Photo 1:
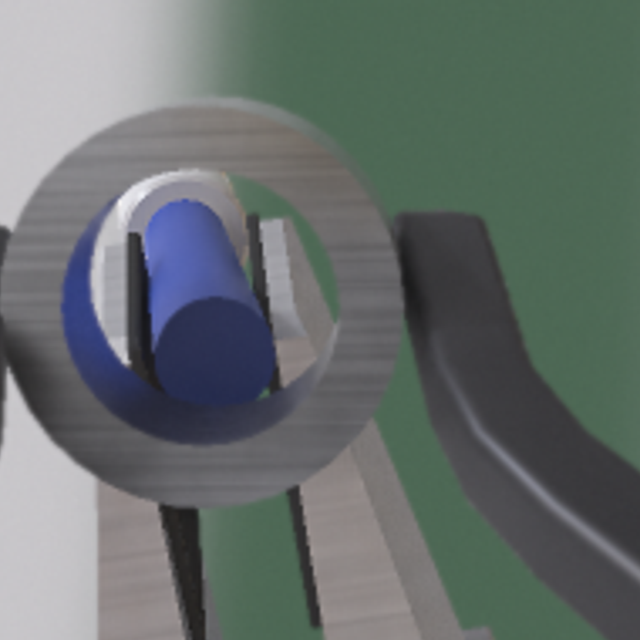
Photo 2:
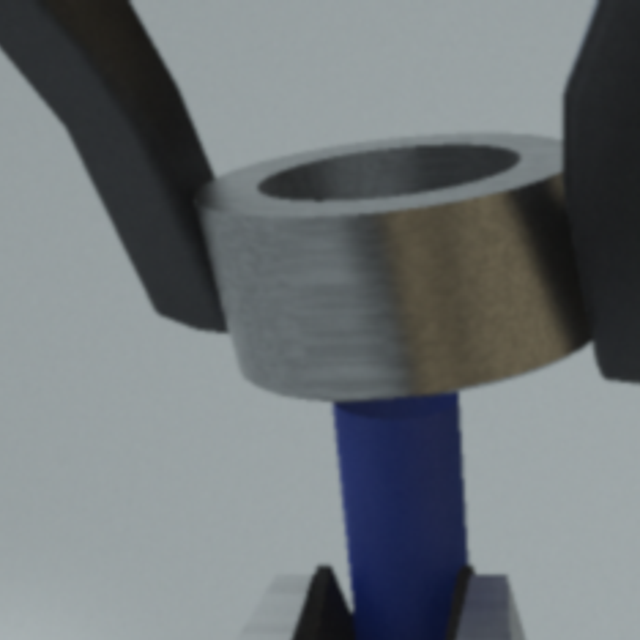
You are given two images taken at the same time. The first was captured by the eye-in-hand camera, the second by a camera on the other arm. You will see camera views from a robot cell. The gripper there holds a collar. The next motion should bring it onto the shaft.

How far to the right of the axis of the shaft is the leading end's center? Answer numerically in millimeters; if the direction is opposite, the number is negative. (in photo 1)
0.0
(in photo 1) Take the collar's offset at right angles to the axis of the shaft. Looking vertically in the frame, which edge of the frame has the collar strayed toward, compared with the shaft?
The top edge
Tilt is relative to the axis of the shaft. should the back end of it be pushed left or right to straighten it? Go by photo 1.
right
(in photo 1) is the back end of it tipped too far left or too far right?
left
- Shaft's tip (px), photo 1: (215, 356)
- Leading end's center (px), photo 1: (216, 280)
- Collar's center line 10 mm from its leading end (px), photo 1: (202, 303)
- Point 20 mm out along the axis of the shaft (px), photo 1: (232, 422)
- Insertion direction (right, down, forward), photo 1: [-0.08, -0.08, 0.99]
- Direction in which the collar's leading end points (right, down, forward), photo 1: [0.06, -0.07, 1.00]
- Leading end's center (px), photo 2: (425, 342)
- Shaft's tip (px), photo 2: (395, 396)
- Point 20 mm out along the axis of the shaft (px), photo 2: (372, 94)
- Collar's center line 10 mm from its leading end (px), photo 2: (397, 200)
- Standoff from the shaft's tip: 1.9 mm
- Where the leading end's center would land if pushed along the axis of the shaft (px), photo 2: (427, 368)
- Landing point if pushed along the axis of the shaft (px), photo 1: (215, 276)
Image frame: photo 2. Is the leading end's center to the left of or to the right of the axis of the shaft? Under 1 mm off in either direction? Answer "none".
Right
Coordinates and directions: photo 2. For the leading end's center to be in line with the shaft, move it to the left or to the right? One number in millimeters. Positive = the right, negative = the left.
-2.3
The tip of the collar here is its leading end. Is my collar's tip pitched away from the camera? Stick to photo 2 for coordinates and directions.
No.
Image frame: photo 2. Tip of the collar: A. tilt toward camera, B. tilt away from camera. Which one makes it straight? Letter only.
B
